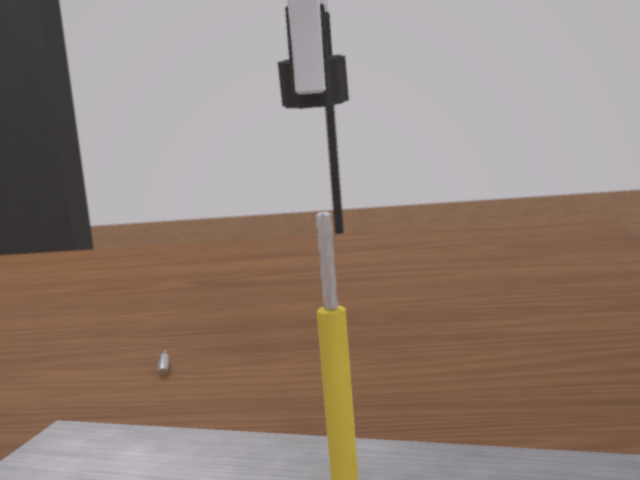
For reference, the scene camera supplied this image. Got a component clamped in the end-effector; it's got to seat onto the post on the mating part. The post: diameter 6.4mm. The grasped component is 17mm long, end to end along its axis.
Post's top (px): (323, 213)
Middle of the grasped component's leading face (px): (315, 103)
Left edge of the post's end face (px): (317, 213)
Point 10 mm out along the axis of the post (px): (321, 190)
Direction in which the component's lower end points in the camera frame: [0.10, 0.95, 0.29]
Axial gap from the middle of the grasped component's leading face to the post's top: 47.7 mm
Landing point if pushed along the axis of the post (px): (325, 220)
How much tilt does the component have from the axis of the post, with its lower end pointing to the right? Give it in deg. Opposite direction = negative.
1
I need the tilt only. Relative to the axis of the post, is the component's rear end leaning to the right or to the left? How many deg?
1° left
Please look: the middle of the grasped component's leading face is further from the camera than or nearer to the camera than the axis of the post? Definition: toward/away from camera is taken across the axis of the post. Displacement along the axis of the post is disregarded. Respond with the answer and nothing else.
Nearer
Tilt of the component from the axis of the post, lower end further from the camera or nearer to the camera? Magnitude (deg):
5° further
